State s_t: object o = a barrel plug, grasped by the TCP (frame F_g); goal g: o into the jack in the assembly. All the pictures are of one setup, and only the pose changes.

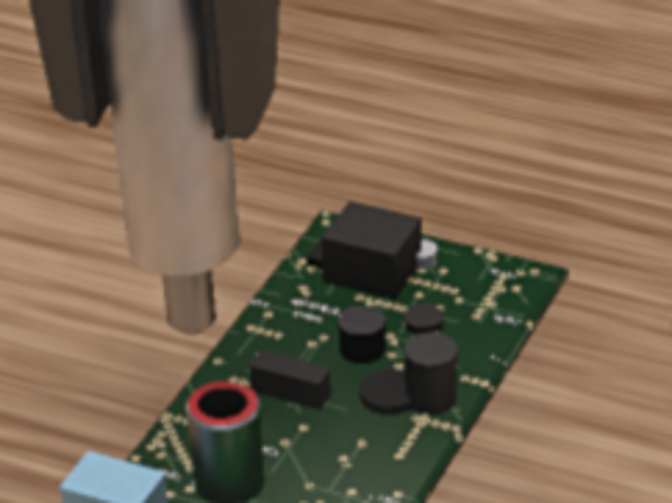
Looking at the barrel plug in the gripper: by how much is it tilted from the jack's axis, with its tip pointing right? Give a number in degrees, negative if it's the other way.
0
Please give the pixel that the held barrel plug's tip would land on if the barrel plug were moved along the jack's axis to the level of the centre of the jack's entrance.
[199, 400]

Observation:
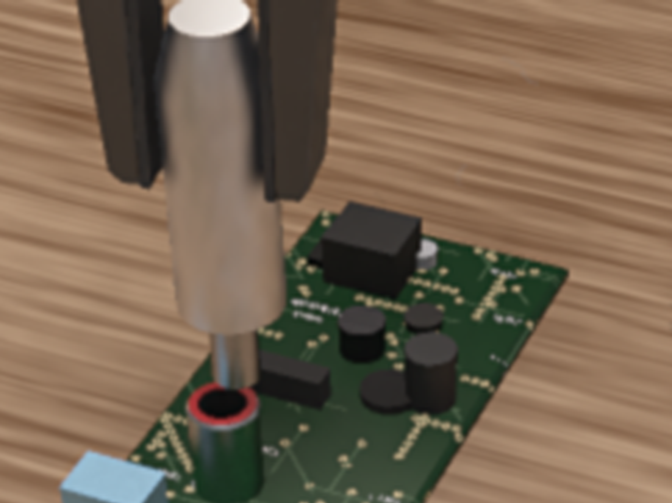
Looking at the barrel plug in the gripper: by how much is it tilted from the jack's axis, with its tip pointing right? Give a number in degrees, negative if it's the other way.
0
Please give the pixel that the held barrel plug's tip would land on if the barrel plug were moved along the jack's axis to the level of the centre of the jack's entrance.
[239, 405]

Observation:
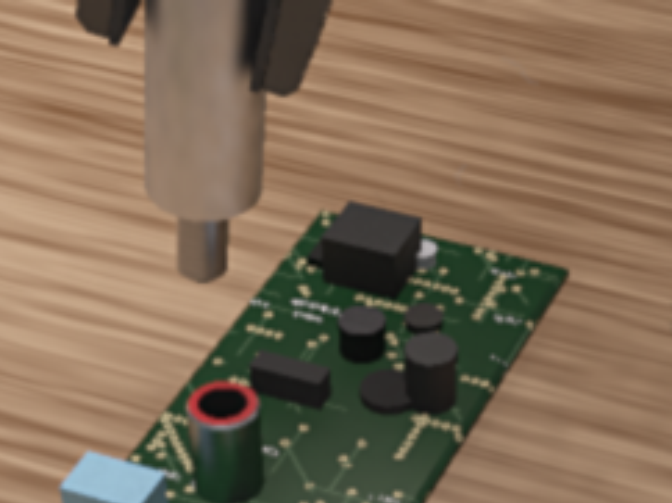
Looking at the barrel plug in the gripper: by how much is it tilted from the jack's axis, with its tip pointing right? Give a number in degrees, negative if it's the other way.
-5
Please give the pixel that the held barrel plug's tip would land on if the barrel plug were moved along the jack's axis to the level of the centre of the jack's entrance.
[215, 426]

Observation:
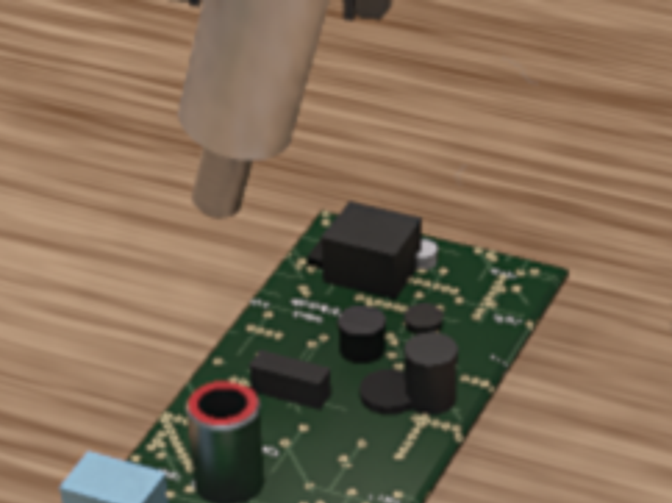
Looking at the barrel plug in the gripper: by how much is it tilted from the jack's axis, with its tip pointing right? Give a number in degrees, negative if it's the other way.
-15
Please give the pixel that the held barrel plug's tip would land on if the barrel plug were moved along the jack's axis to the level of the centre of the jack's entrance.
[228, 387]

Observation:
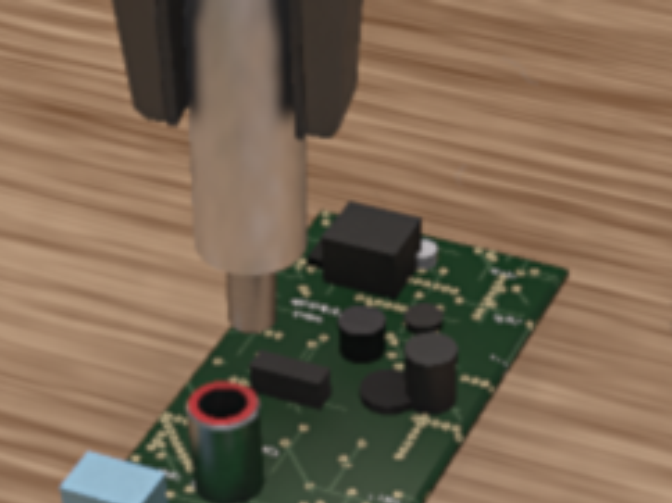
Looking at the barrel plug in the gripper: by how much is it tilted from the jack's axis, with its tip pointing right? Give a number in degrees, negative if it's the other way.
-2
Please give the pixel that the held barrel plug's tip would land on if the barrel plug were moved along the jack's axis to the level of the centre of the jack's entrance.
[257, 401]

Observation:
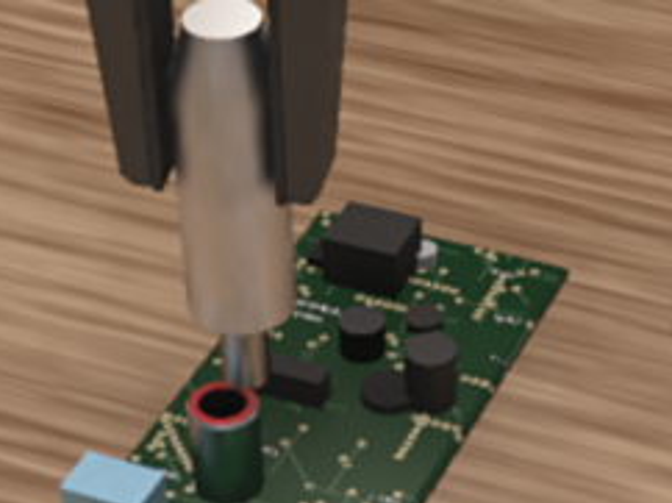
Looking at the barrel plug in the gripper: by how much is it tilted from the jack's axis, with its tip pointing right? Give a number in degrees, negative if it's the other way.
0
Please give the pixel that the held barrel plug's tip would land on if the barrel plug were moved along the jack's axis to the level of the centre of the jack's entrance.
[248, 396]

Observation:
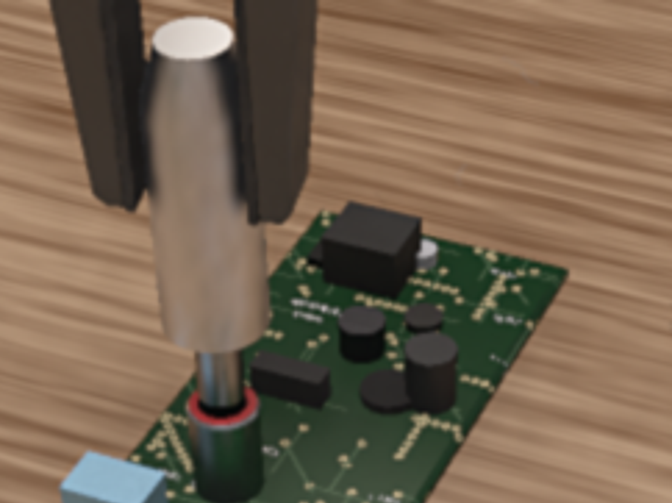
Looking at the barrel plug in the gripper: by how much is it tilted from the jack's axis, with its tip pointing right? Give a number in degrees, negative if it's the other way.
0
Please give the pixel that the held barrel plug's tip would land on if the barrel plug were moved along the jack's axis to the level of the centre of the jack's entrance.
[222, 403]

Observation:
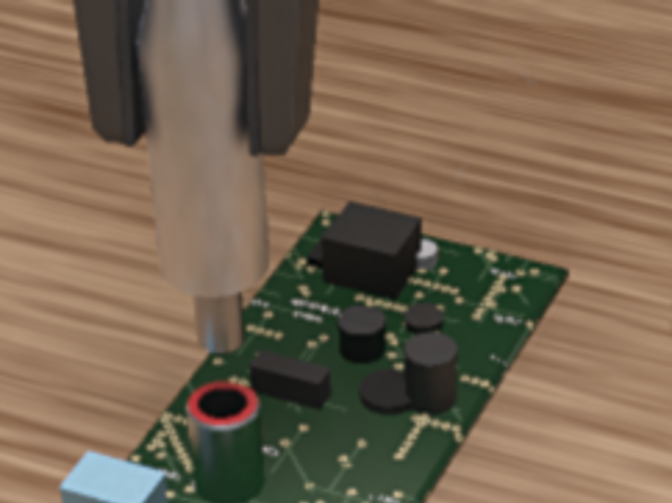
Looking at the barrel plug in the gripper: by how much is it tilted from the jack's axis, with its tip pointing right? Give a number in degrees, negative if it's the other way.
0
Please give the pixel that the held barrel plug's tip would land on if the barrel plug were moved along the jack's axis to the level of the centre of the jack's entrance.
[224, 386]
